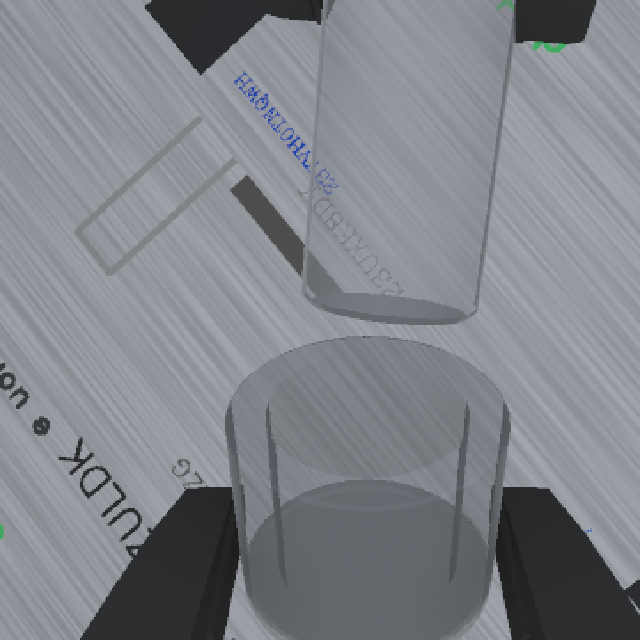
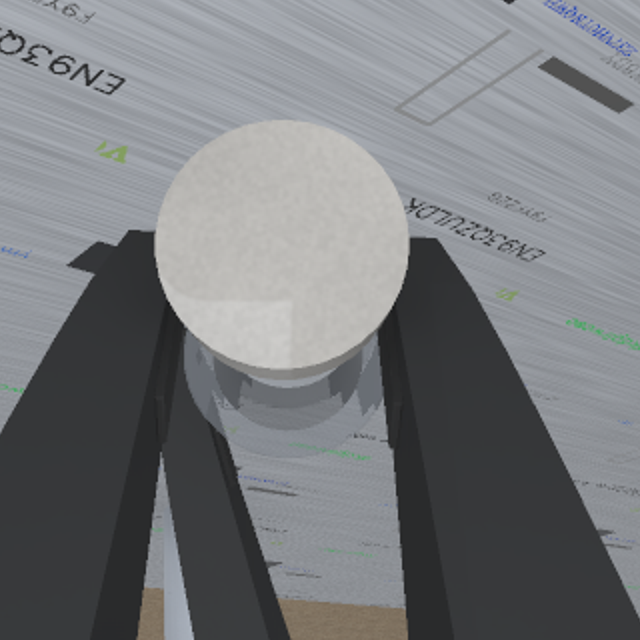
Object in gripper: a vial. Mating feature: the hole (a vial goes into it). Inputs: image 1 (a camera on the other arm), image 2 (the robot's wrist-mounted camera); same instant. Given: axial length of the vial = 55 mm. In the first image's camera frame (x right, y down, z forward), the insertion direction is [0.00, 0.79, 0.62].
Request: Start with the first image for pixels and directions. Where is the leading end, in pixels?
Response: (388, 308)
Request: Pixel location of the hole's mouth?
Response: (367, 410)
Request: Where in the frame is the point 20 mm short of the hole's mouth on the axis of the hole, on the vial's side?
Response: (367, 259)
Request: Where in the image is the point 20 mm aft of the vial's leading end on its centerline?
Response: (407, 134)
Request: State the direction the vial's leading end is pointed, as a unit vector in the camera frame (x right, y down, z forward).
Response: [-0.10, 0.95, 0.31]
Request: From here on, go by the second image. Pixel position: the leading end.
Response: (287, 316)
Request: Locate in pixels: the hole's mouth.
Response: (287, 357)
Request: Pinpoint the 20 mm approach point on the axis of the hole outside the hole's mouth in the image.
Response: (288, 394)
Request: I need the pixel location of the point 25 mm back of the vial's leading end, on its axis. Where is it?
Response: (285, 289)
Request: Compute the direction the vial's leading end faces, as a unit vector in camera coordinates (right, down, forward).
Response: [0.02, 0.29, 0.96]
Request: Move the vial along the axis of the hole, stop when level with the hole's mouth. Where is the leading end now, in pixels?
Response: (287, 304)
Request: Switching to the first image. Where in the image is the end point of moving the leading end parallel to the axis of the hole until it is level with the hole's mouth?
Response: (387, 371)
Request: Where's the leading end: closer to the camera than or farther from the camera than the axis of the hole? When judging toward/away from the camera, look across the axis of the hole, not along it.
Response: Farther
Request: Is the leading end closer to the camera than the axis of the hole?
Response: No
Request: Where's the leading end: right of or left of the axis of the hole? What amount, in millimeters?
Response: 2 mm right
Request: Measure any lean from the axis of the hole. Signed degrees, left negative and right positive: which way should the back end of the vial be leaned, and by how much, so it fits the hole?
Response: -5.3°
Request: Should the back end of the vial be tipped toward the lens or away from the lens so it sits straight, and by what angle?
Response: Toward the lens, 20.4°
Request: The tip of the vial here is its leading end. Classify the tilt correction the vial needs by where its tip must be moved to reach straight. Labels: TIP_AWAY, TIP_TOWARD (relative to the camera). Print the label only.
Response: TIP_AWAY
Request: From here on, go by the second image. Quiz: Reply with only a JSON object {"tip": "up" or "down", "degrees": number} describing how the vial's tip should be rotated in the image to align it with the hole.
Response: {"tip": "up", "degrees": 21.0}
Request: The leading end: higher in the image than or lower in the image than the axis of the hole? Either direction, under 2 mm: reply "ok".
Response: Higher
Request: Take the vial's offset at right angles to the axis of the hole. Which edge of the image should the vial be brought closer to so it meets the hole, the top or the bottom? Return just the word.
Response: bottom
